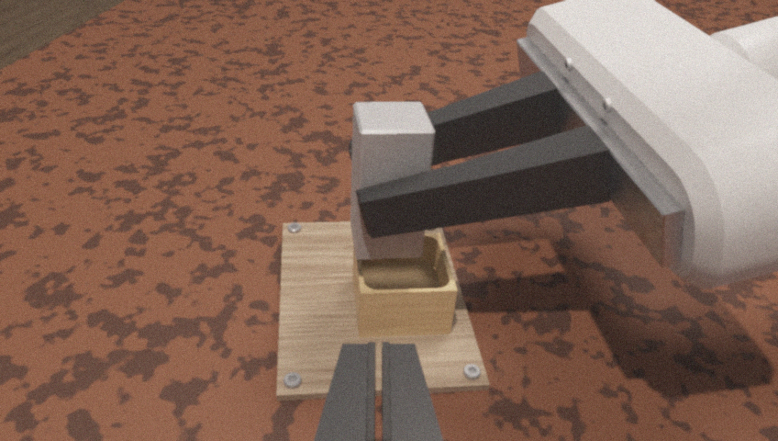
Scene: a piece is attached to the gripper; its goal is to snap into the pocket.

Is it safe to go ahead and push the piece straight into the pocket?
No. Swing the piece's back end 2 deg nearer to the camera, pivoting on its leading end. Shift the piece 7 mm to the right. Then slide it straight in.

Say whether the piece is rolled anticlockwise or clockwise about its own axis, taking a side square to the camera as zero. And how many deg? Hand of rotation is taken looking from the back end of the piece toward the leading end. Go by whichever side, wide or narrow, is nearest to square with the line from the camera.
anticlockwise, 10 deg
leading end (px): (385, 240)
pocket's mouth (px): (403, 261)
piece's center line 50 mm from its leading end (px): (392, 119)
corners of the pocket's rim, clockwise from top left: (358, 237), (436, 235), (451, 287), (364, 290)
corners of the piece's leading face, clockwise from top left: (352, 225), (409, 223), (420, 257), (358, 259)
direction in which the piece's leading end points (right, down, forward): [-0.05, 0.84, 0.54]
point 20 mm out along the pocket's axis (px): (406, 219)
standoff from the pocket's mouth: 10 mm
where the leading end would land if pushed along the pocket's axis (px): (383, 261)
